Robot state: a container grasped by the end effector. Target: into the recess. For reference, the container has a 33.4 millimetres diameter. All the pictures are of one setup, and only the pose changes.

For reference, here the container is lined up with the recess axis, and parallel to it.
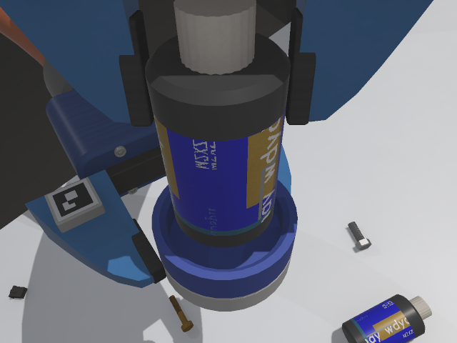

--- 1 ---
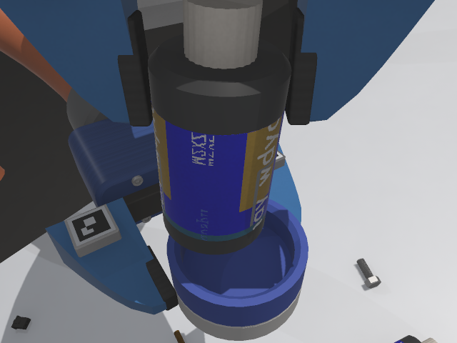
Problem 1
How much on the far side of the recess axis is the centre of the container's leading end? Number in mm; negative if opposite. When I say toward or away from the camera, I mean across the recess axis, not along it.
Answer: 0.2
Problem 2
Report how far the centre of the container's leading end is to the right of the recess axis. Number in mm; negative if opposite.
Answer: -7.7
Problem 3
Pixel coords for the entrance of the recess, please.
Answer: (237, 241)

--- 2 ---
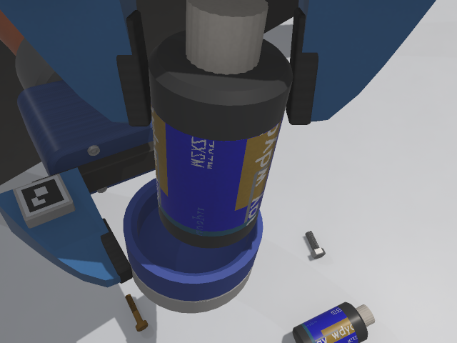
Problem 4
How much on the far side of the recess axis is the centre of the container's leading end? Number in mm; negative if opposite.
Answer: -2.3
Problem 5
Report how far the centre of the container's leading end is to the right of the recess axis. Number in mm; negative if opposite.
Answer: 4.5
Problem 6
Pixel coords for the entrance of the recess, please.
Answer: (194, 218)

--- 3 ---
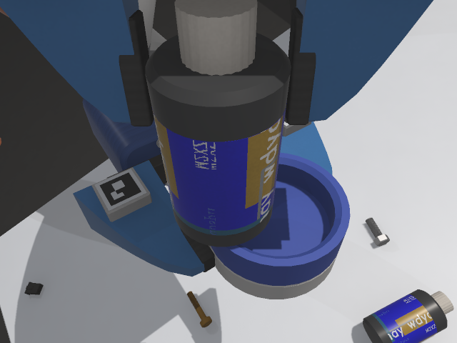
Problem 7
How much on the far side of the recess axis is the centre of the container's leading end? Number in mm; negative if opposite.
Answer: -4.1
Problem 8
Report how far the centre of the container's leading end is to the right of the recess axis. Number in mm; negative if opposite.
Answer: -18.1
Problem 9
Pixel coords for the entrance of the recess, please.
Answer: (275, 201)

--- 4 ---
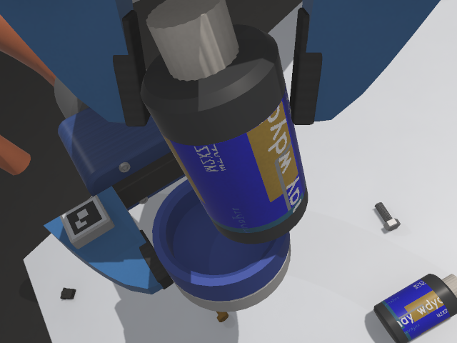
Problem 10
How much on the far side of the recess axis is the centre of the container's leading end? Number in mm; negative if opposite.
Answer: -3.6
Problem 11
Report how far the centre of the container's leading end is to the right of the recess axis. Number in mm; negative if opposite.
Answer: 15.0
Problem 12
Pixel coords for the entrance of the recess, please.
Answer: (218, 219)

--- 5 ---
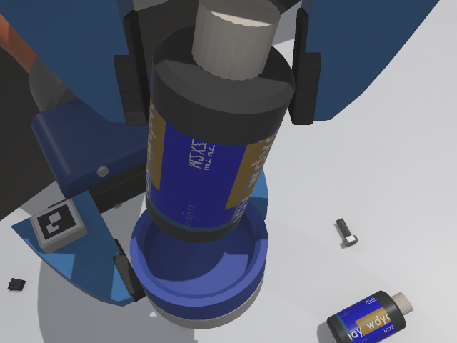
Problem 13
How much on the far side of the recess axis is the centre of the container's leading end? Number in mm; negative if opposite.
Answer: 5.2
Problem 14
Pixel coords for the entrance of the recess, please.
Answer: (199, 237)

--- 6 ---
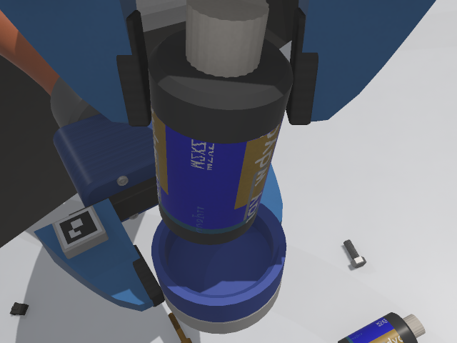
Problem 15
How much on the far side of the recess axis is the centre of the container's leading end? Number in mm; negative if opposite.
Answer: 2.5
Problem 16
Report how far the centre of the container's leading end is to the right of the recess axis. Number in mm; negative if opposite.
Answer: -2.8
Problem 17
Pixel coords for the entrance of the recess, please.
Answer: (218, 240)
